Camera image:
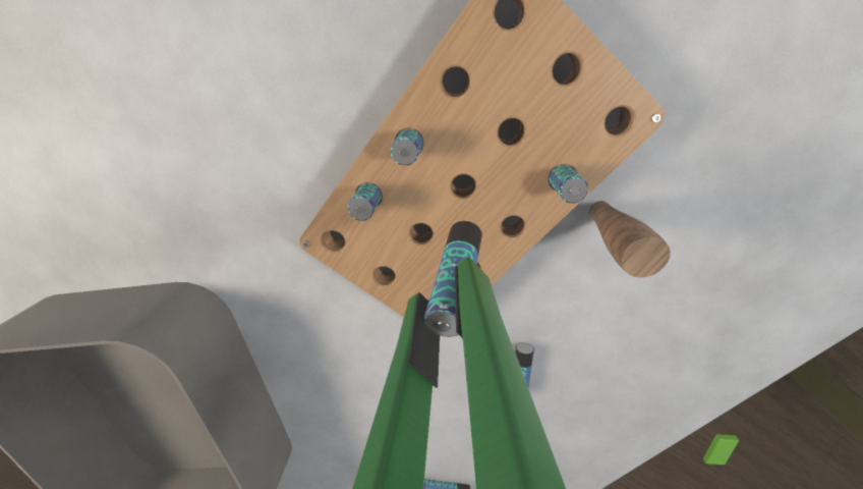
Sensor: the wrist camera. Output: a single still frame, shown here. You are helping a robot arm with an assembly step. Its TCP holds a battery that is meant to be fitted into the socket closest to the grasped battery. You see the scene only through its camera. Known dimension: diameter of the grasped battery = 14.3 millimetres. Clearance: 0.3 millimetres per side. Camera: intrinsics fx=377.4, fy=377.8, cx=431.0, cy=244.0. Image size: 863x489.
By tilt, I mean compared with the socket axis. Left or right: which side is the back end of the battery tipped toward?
Left
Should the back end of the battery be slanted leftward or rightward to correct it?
It should be slanted rightward.
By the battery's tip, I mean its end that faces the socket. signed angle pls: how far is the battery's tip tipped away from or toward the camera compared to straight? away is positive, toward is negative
-13°
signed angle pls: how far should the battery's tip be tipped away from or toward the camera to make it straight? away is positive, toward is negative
+13°
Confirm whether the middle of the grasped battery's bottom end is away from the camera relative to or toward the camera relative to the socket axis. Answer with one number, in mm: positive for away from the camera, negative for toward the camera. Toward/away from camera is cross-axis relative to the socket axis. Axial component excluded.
+0.6
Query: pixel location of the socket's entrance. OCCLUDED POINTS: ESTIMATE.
(463, 186)
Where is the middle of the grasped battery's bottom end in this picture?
(466, 233)
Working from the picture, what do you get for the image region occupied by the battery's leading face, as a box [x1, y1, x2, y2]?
[449, 220, 482, 245]
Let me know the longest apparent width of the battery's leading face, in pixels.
33 px
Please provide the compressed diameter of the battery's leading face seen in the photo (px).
25 px
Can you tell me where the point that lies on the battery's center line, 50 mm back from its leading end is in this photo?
(443, 324)
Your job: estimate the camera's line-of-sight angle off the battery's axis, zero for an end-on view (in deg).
40 degrees
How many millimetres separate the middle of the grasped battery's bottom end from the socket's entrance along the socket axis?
63.8 mm
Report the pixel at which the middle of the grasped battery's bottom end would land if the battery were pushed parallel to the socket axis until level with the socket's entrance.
(462, 188)
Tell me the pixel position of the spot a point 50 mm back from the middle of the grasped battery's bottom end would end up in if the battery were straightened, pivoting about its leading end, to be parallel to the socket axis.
(471, 298)
